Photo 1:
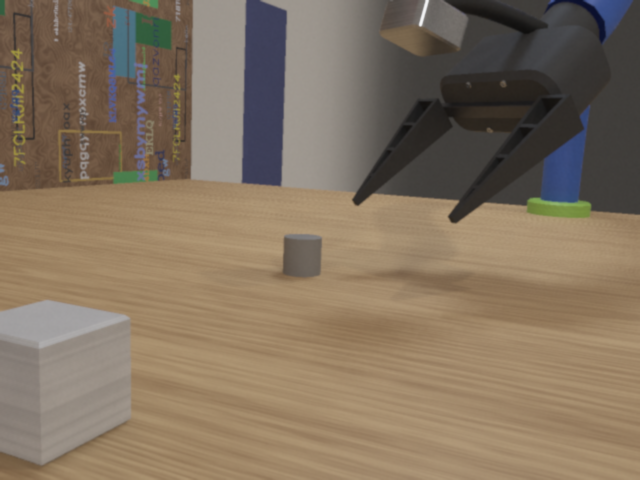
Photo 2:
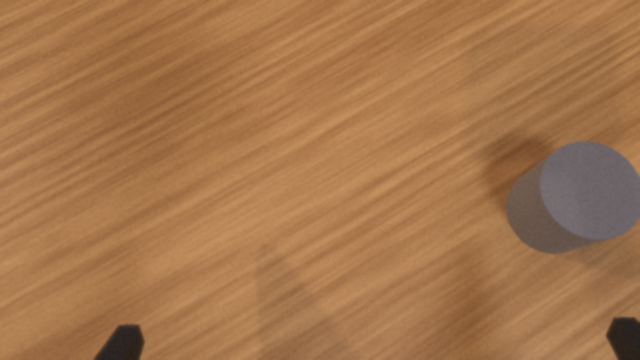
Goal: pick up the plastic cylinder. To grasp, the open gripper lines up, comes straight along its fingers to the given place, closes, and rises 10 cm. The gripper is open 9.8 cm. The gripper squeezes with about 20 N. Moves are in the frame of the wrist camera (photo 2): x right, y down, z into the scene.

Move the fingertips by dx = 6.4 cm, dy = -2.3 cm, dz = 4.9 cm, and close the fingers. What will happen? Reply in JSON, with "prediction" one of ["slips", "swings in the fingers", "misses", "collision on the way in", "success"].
{"prediction": "success"}
